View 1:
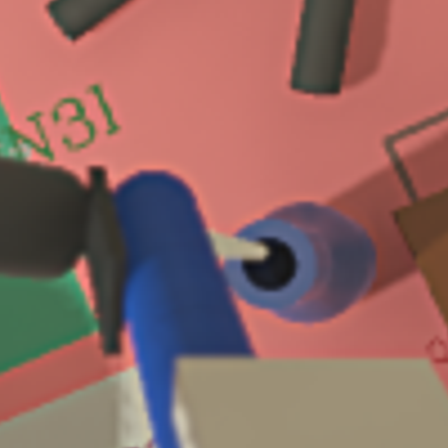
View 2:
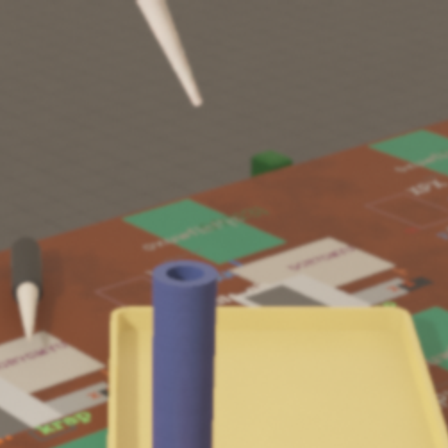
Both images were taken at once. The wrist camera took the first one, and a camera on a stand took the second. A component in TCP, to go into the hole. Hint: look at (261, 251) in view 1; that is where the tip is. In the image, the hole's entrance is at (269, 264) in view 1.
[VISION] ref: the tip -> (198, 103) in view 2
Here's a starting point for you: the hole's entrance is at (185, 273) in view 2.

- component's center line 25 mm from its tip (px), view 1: (161, 237)
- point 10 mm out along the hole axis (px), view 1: (263, 264)
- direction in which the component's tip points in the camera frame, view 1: [0.67, 0.13, 0.73]
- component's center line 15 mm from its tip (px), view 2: (171, 44)
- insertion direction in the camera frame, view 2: [0.01, 0.85, 0.52]
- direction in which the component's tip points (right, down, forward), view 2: [0.43, 0.77, 0.47]
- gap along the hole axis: 40.5 mm
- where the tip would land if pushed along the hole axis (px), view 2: (194, 269)
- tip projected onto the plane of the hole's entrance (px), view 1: (286, 252)
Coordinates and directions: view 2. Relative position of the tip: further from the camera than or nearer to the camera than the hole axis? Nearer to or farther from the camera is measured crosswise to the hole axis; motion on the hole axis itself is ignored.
further
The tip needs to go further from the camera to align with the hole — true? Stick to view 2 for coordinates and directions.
no
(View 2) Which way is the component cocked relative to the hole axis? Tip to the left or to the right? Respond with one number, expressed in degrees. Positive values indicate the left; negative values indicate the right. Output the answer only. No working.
-25
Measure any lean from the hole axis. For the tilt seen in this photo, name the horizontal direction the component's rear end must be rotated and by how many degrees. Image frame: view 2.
Right, 25°
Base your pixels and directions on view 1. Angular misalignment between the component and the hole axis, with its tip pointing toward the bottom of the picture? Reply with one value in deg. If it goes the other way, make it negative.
4
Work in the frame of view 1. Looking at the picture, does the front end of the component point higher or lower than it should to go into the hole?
lower
